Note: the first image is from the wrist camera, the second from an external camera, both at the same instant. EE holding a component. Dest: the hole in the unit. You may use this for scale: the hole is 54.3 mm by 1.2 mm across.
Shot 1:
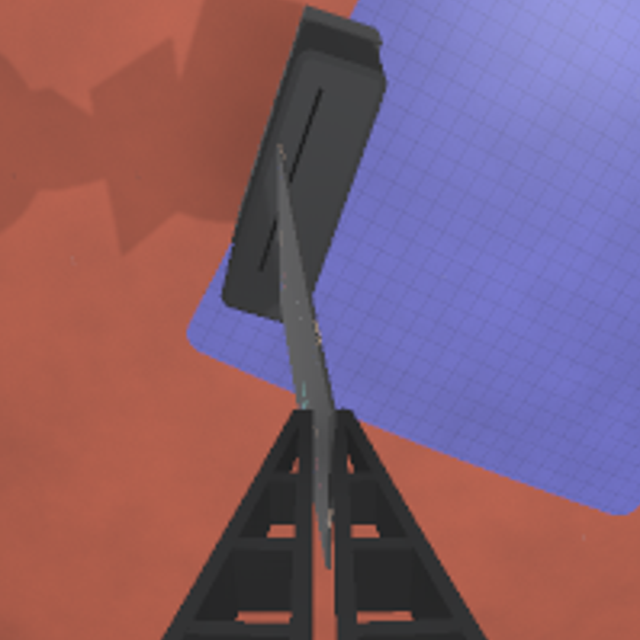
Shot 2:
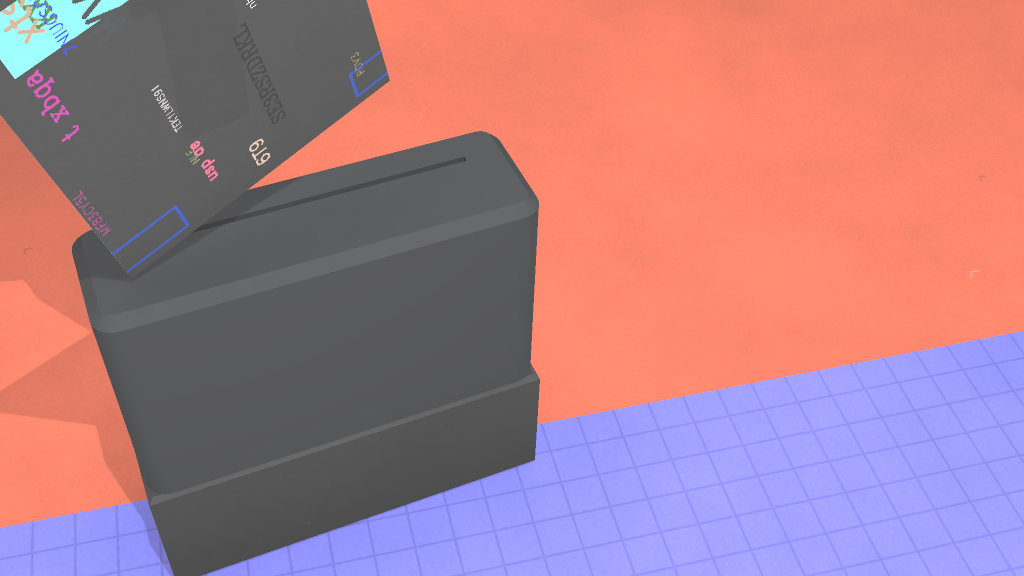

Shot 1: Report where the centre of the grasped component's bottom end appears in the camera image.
[280, 226]
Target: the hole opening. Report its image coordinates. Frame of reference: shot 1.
[289, 183]
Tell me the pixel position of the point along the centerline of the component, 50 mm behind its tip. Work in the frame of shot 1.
[305, 365]
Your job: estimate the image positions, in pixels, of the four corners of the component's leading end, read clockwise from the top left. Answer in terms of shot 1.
[277, 143], [281, 142], [283, 298], [280, 298]
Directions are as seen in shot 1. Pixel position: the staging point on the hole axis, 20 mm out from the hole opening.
[286, 210]
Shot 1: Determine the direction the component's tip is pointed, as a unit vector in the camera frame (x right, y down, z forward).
[-0.17, -0.54, 0.82]
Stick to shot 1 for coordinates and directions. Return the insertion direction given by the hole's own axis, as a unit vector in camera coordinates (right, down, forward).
[-0.04, -0.30, 0.95]
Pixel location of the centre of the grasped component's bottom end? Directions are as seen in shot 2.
[264, 175]
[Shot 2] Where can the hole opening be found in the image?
[319, 196]
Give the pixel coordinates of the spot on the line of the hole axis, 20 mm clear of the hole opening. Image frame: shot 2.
[308, 104]
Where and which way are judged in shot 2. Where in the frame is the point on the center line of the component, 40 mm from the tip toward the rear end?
[184, 18]
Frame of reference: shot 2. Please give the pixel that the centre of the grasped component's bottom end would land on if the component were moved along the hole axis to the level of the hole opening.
[270, 212]
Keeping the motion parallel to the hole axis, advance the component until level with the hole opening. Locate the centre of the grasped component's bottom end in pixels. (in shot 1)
[281, 214]
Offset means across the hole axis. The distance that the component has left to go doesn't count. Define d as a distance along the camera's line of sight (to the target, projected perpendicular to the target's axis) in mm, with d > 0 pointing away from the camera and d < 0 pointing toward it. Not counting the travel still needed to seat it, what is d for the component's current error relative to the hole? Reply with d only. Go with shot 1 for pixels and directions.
9
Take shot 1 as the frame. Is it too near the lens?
No
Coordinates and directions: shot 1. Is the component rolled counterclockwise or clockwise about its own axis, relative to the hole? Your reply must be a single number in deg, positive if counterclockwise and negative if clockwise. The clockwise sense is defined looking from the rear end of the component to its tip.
18.2
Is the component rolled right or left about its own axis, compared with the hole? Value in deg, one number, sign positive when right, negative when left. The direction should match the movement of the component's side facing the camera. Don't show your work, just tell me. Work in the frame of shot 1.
-18.2
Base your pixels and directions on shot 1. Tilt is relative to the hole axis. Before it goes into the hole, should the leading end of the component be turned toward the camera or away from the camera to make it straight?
away
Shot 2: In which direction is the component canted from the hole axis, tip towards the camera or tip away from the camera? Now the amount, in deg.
Away, 15.0°
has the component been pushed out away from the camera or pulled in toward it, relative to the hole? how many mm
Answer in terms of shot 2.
pulled in toward the camera, 2 mm
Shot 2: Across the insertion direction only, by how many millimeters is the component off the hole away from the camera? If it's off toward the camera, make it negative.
-2 mm
